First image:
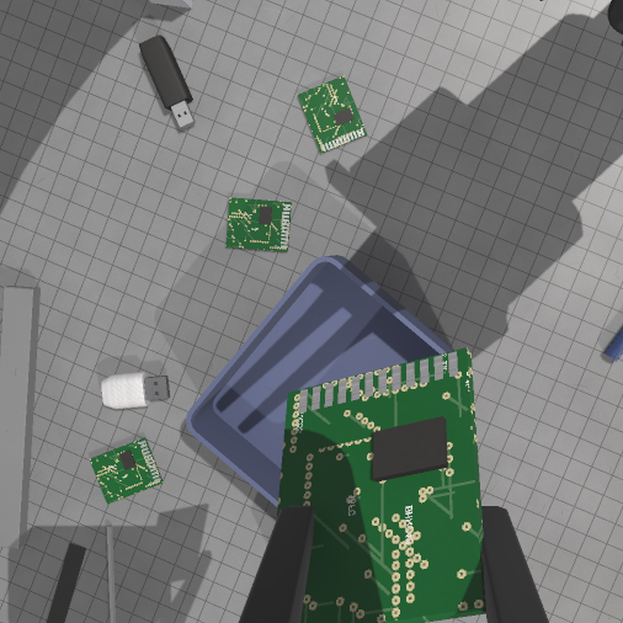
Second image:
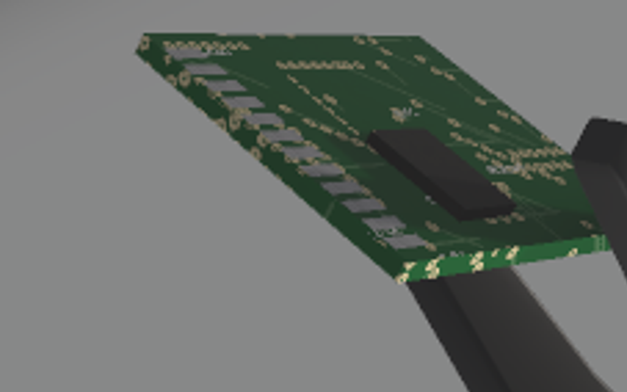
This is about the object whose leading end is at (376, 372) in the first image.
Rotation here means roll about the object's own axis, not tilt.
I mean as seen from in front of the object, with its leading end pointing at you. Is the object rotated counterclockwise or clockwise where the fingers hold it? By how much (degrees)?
clockwise, 25 degrees

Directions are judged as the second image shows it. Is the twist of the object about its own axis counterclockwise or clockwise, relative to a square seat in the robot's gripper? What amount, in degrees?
clockwise, 25 degrees

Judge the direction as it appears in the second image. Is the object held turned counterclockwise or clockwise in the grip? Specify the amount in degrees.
clockwise, 25 degrees
